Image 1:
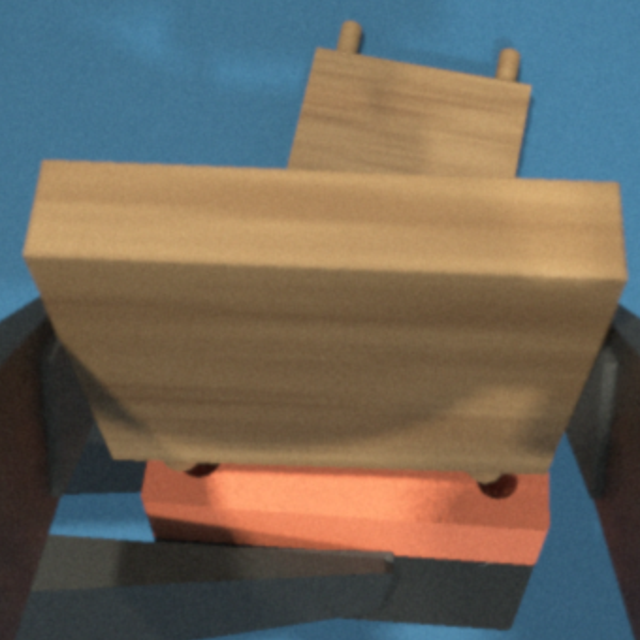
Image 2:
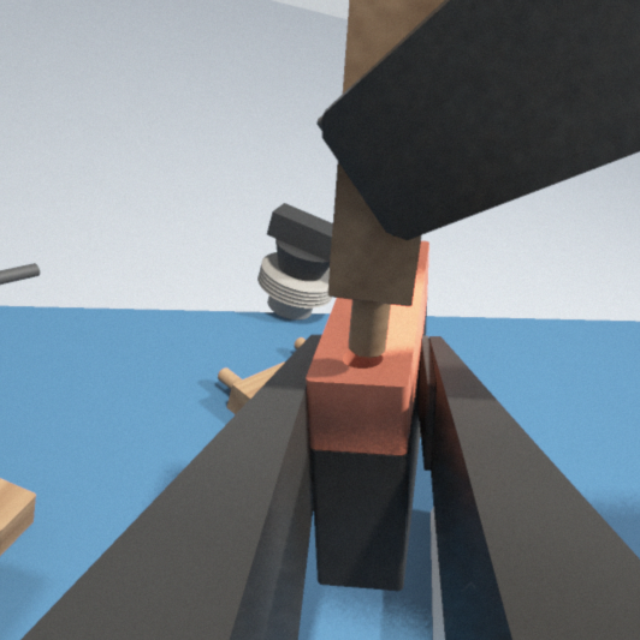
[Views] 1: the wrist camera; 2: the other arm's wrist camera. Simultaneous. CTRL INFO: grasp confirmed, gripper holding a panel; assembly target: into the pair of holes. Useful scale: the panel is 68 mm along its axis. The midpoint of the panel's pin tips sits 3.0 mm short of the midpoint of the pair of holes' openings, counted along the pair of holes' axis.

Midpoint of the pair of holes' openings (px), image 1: (348, 469)
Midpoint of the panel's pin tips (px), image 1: (332, 459)
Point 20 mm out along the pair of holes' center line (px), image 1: (350, 405)
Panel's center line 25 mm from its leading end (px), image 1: (331, 391)
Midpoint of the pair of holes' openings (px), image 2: (378, 298)
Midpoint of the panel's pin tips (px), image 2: (377, 289)
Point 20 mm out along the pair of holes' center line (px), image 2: (378, 195)
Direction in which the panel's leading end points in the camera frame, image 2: [-0.11, 0.86, 0.50]
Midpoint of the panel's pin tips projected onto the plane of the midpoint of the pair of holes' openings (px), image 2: (377, 303)
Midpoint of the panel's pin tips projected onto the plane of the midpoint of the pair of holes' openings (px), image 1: (332, 468)
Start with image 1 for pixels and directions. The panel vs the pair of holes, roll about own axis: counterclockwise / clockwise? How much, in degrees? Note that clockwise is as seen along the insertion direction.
2 degrees counterclockwise
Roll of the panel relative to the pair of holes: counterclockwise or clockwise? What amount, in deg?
2 degrees counterclockwise
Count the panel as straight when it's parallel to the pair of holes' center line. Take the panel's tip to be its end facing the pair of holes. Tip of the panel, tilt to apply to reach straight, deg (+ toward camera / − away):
6°
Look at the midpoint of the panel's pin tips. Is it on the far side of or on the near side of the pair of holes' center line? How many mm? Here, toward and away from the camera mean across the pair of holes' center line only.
0 mm
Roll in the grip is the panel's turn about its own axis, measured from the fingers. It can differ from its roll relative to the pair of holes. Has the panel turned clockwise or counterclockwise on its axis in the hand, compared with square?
Clockwise
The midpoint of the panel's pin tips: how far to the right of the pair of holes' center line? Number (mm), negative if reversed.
-2
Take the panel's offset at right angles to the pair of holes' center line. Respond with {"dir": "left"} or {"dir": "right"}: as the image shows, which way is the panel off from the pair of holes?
{"dir": "left"}
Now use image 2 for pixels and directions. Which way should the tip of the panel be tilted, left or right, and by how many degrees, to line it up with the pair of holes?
Right, 6 degrees
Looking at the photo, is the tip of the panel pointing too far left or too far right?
It's pointing too far left.
